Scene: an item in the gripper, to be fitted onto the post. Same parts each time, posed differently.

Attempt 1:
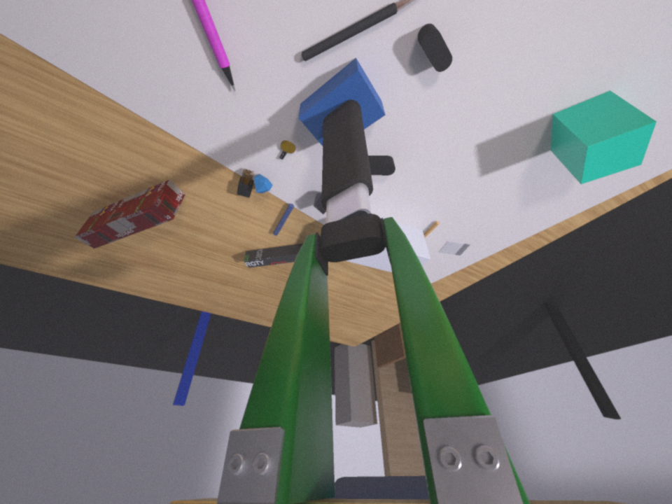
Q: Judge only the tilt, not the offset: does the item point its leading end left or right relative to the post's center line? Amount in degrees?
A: 0°

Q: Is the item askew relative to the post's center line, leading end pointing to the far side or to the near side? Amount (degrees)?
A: 0°
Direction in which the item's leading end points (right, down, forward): [-0.01, -0.77, 0.63]

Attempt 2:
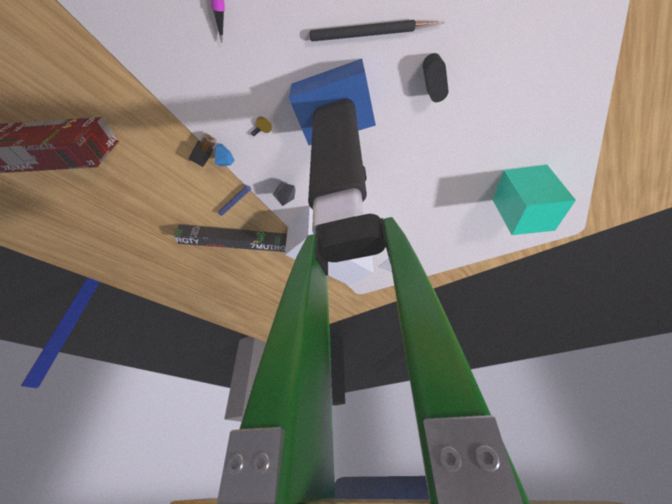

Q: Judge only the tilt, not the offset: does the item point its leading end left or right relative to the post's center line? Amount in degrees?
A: 0°

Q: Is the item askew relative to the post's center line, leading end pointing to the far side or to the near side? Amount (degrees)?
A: Far side, 1°
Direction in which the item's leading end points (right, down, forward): [-0.01, -0.77, 0.63]

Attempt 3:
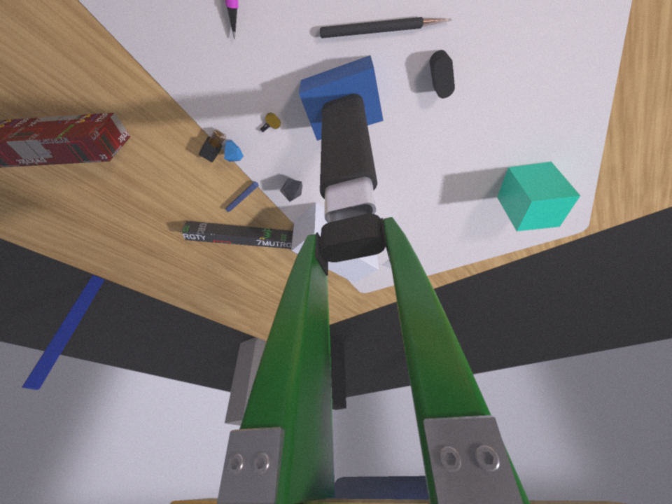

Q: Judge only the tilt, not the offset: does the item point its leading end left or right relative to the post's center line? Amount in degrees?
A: 0°

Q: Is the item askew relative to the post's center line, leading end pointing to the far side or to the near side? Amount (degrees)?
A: 0°
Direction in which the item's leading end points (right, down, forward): [-0.01, -0.77, 0.63]

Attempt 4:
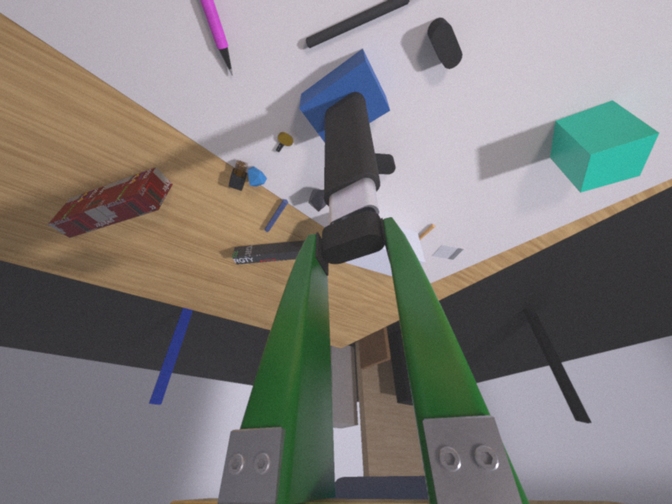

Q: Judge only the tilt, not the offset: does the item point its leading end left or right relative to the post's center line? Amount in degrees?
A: 0°

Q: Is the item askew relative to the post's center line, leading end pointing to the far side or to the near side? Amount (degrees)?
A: 0°
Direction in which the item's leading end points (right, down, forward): [-0.01, -0.77, 0.63]

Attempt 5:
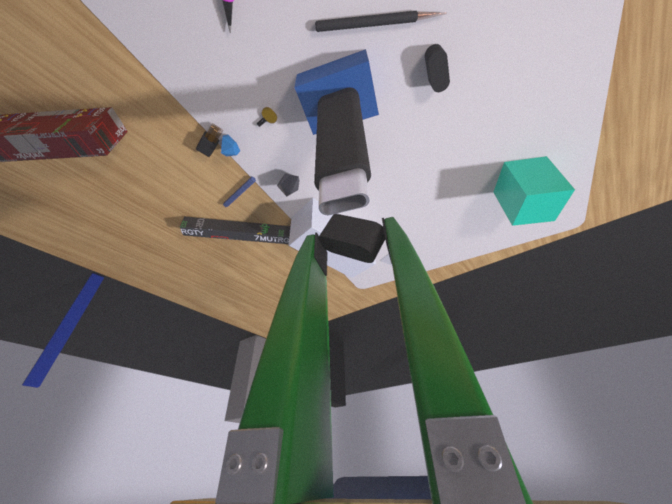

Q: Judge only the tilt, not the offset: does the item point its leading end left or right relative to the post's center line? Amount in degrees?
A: Right, 30°

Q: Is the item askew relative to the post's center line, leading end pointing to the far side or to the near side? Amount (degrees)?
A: Near side, 8°
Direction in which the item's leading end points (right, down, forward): [0.48, -0.78, 0.41]

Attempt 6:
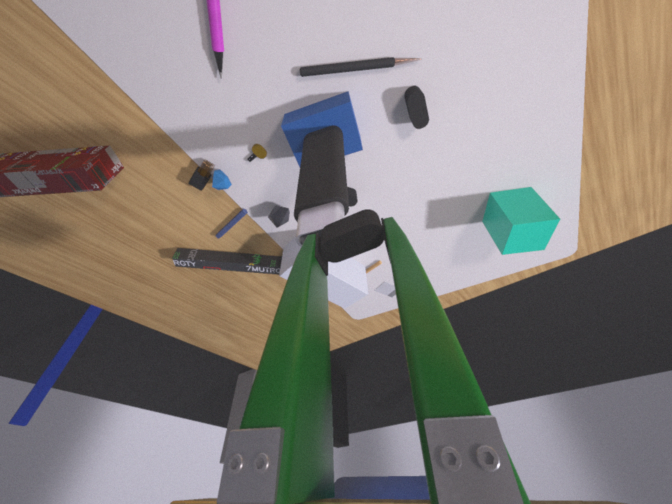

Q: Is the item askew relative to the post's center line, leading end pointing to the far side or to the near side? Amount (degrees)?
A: Far side, 11°
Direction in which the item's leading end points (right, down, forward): [-0.01, -0.56, 0.83]

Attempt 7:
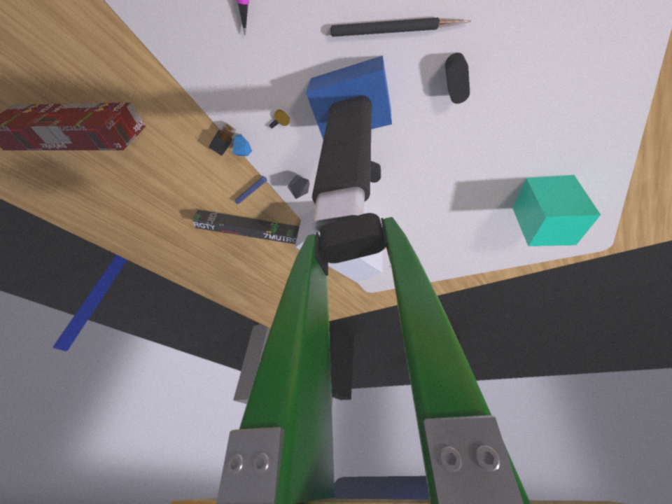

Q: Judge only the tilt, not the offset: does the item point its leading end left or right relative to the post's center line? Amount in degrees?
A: Left, 9°

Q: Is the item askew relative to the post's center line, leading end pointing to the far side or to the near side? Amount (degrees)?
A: Far side, 3°
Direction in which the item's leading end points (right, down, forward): [-0.07, -0.76, 0.64]
